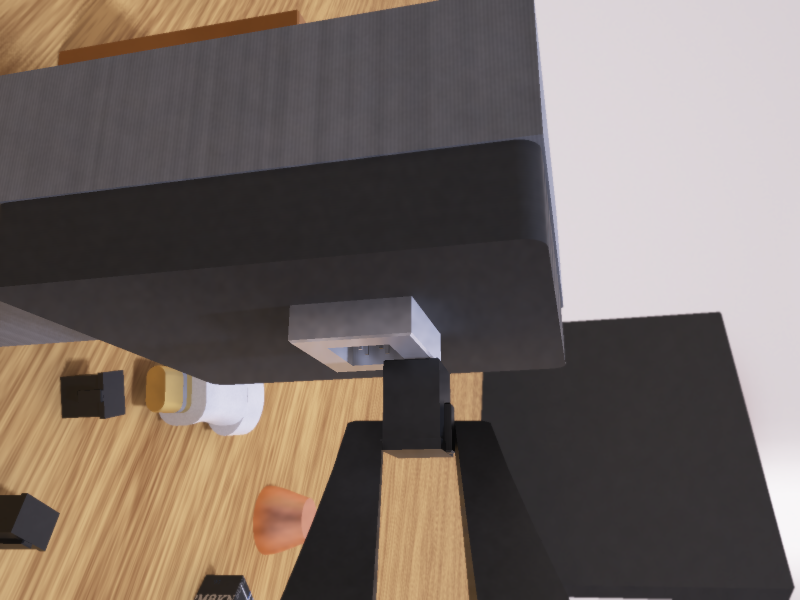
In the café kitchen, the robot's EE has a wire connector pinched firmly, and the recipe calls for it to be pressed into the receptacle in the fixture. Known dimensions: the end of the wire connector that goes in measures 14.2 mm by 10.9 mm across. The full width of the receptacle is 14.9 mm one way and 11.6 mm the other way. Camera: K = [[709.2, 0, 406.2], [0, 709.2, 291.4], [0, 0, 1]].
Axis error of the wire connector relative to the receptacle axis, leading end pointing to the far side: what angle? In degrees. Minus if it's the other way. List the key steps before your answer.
If it were straight, the wire connector would be seen about 77° from end-on
It's seen about 77° from end-on
Its back end leans 77 - 77 = 0°
=> 0

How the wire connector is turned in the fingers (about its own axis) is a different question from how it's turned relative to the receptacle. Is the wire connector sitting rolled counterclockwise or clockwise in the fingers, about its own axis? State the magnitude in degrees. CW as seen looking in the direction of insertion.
12 deg counterclockwise

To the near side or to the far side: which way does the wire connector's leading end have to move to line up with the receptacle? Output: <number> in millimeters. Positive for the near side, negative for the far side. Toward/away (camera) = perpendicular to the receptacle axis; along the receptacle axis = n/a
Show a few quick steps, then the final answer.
Leading end at (417, 366), receptacle at (369, 355)
Gap along the axis ≈ 0.1 mm
Pushed straight in, it lands at (417, 365)
Its miss has a component of 9.8 px to the far side
Scale that way ≈ 1.17 px/mm
Offset = 9.8 / 1.17 = 8.4 mm
=> +8.4

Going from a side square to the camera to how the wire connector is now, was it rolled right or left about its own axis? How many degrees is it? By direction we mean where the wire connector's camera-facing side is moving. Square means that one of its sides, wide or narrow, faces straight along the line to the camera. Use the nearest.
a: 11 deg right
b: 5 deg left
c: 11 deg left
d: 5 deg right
c

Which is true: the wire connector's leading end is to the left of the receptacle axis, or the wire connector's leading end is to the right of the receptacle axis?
right

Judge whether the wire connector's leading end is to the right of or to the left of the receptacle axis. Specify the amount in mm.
9.4 mm right
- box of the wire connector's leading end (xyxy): [383, 357, 449, 374]
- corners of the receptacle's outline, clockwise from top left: (327, 348), (389, 344), (408, 362), (352, 365)
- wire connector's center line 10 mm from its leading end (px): (418, 416)
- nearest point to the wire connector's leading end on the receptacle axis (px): (369, 356)
